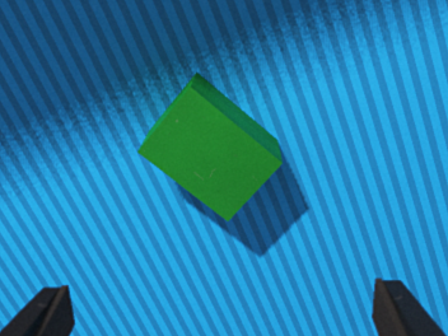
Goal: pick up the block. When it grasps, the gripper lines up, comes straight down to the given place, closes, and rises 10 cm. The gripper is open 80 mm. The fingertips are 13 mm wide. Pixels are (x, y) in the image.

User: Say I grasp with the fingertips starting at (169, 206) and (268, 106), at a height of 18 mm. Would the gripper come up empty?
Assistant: No
